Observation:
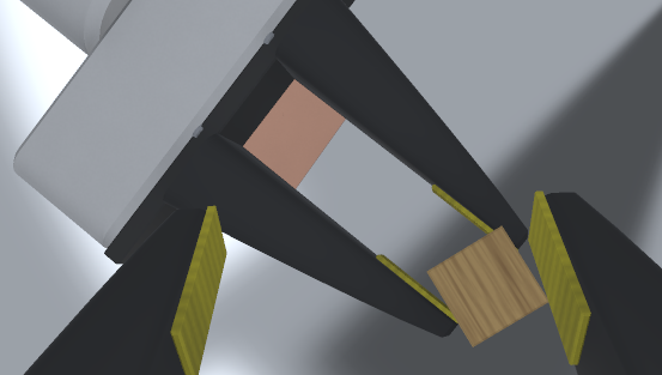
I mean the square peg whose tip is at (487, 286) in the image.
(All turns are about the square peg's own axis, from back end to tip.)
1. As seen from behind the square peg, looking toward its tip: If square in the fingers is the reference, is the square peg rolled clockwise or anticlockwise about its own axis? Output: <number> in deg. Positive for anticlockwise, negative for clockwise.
20.0
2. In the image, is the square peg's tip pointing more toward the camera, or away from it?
Toward
